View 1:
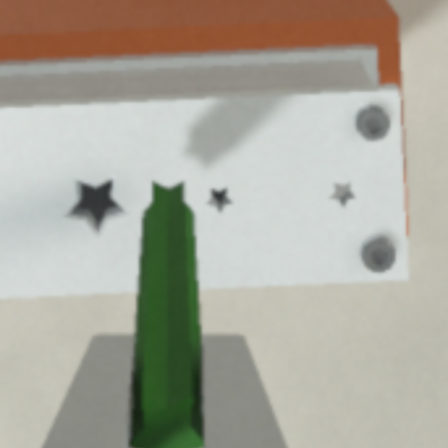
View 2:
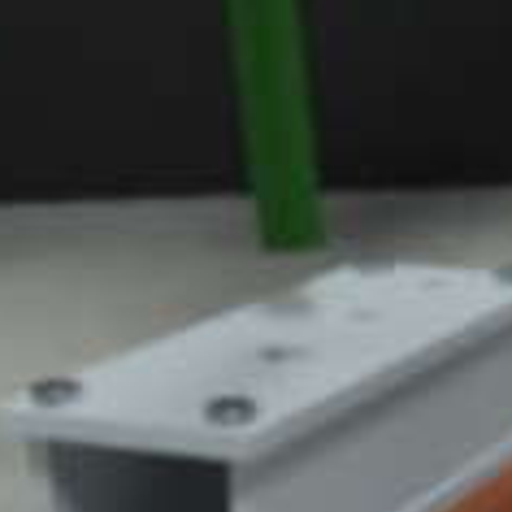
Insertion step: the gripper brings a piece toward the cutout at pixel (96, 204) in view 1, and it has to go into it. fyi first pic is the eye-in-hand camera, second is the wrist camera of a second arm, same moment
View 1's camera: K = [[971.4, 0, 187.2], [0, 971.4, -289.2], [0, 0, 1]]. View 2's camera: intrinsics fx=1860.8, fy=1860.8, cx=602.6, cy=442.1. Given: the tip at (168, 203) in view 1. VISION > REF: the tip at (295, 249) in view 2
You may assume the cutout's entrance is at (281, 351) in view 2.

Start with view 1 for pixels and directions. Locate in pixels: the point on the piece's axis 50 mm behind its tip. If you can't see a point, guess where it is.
(167, 371)

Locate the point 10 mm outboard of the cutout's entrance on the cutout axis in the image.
(90, 233)

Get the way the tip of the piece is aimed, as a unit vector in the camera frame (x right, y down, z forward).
[-0.02, 0.09, 1.00]

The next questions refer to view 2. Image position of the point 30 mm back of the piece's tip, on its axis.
(268, 26)

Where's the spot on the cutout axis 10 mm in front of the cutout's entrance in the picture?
(276, 276)

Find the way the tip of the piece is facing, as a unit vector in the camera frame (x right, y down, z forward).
[0.08, 0.97, 0.24]

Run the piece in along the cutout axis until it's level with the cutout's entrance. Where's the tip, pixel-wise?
(299, 326)

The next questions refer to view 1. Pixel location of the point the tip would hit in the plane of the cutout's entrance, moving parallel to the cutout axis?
(169, 173)

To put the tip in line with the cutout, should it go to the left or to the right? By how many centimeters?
left, 1.28 cm

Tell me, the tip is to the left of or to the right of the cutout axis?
right

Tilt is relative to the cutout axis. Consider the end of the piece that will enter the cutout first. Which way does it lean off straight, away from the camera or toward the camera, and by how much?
Away from the camera, 5.5°

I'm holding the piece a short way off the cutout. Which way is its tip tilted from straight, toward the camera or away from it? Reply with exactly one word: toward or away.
away

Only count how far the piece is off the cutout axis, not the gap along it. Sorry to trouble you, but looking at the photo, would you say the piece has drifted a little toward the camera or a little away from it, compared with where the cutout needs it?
toward

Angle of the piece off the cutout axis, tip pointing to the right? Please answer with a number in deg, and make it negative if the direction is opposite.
-0.4

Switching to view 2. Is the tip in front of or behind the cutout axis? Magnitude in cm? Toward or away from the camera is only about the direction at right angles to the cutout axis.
behind, 1.45 cm

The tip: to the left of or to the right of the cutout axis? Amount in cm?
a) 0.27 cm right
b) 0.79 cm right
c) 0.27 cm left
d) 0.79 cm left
a
